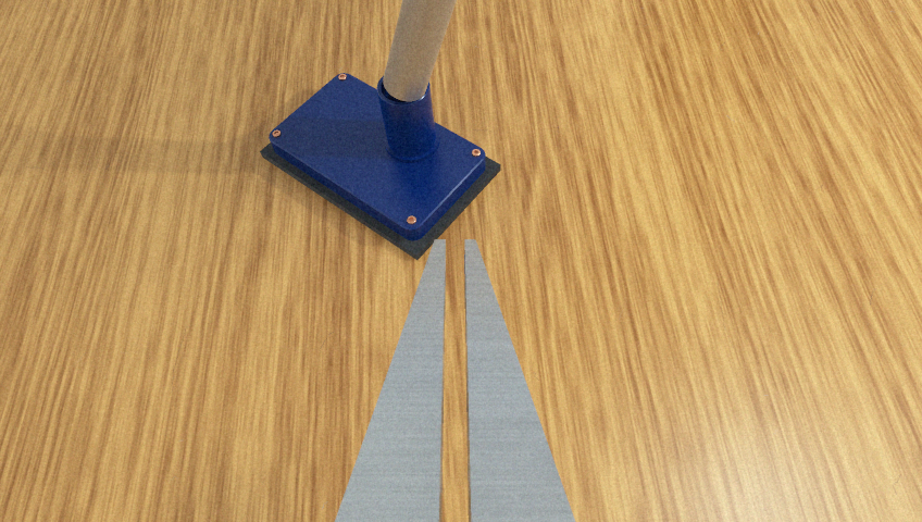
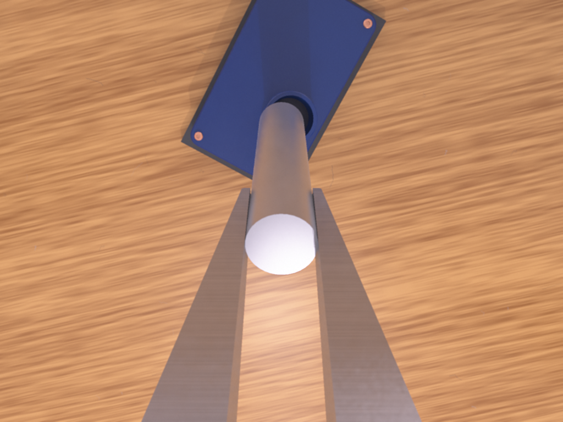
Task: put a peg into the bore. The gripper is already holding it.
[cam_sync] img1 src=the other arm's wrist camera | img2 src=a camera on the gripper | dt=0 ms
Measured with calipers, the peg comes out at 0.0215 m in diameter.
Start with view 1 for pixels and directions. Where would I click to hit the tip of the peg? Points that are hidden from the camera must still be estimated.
(404, 84)

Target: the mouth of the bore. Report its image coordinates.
(403, 85)

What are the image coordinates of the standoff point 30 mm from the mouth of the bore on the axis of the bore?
(395, 36)

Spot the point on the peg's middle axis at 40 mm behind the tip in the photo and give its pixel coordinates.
(423, 21)

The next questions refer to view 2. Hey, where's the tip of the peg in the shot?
(281, 124)

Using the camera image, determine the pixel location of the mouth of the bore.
(290, 118)

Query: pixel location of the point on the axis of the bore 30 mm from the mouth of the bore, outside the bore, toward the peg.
(292, 119)

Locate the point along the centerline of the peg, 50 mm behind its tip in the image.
(281, 168)

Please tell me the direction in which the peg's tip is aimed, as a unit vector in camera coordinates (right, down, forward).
[0.00, -0.50, 0.86]

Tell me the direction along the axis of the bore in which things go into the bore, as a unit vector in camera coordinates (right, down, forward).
[-0.01, -0.20, 0.98]

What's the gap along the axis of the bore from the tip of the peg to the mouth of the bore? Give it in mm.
6 mm

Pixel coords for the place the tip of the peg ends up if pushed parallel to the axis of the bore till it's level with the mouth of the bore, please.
(281, 123)

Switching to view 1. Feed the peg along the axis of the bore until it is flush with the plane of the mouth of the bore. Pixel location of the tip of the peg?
(406, 92)

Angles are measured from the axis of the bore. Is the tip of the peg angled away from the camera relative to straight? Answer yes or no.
yes

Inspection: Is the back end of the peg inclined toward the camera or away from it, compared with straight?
The back end is inclined 7° toward the camera.

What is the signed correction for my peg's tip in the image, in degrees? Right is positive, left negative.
18°

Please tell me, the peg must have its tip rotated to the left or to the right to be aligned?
To the right.

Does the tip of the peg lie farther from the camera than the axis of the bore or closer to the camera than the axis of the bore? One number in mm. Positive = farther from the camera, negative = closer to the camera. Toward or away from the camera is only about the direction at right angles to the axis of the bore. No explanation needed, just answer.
-5

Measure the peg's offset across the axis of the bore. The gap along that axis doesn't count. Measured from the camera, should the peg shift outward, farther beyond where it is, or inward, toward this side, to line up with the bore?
Outward
